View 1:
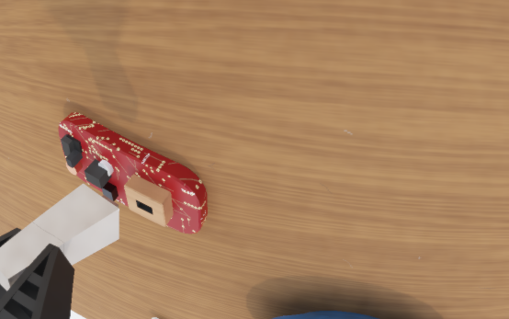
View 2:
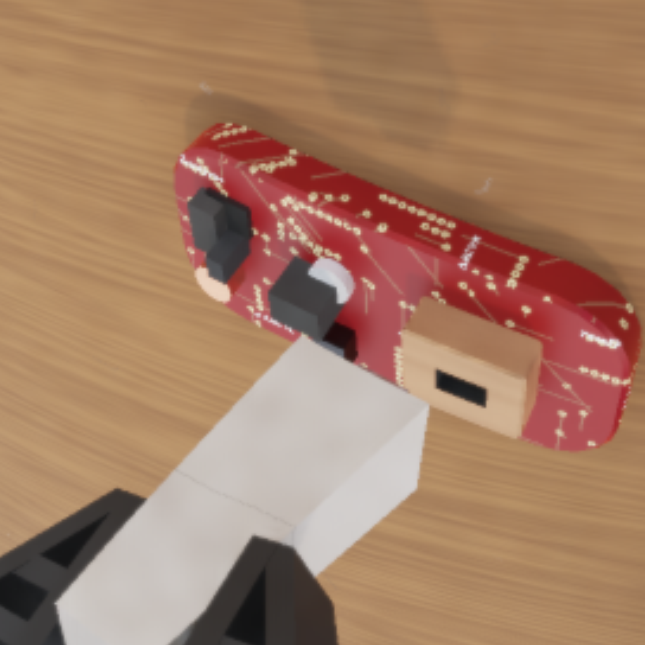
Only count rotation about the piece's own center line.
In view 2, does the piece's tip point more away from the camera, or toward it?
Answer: away

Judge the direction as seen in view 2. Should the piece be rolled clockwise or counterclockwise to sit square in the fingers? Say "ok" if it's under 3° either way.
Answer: counterclockwise

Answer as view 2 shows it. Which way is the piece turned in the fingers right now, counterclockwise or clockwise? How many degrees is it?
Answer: clockwise, 20.2°

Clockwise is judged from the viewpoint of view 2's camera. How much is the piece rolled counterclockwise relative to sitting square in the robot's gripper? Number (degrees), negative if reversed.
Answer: -20.2
